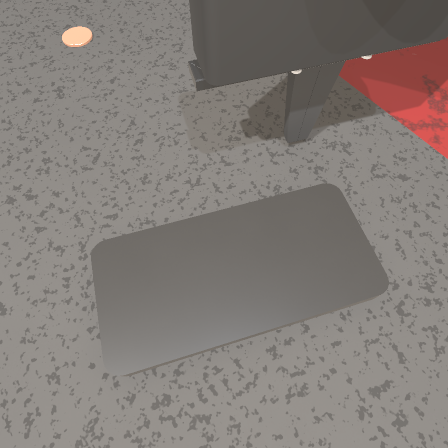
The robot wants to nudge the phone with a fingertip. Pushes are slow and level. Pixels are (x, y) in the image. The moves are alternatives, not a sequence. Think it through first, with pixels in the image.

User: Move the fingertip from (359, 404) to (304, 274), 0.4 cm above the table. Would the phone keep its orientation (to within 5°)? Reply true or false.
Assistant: Center of mass: (236, 269)
Looking along the push, its line passes 3.1 cm right of the center of mass.
Pushing on the right turns it counterclockwise.
Answer: false

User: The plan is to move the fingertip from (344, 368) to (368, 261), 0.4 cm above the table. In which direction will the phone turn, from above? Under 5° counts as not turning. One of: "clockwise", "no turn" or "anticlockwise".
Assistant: Center of mass: (236, 269)
Looking along the push, its line passes 6.0 cm right of the center of mass.
Pushing on the right turns it counterclockwise.
Answer: anticlockwise
